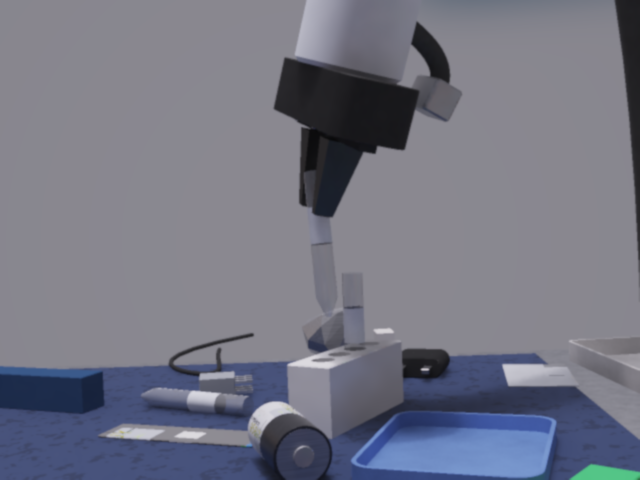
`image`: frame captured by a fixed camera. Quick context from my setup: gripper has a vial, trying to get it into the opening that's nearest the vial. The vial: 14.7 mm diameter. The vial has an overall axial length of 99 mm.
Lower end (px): (328, 316)
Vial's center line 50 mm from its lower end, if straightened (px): (325, 242)
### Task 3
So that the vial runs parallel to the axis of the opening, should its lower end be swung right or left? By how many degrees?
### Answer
Left, 3°
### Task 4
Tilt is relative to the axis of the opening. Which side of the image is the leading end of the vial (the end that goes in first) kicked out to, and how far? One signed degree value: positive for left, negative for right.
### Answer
-3°
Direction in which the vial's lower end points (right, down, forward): [0.10, 0.99, -0.09]
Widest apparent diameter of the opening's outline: 24 px
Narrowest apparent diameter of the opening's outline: 4 px
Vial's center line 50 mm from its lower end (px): (321, 243)
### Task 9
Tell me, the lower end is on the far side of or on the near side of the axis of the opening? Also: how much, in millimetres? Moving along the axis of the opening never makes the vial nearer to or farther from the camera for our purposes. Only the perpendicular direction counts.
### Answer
Unclear from this view: somewhere between 10 mm to the near side and 5 mm to the far side. I'd look again from closer, or from another side.
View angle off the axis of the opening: 79°
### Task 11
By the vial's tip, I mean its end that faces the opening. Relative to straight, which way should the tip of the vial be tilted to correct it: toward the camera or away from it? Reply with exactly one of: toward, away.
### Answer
away
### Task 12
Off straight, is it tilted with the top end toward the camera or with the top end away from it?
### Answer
Top away
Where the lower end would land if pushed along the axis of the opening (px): (330, 359)
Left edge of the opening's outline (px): (311, 360)
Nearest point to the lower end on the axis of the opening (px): (321, 317)
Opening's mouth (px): (323, 360)
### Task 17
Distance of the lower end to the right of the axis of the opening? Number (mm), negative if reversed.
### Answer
+5
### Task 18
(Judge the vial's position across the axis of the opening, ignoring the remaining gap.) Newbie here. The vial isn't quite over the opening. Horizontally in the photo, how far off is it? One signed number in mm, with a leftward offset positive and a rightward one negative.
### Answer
-5 mm
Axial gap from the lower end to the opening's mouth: 28 mm
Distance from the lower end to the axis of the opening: 6 mm
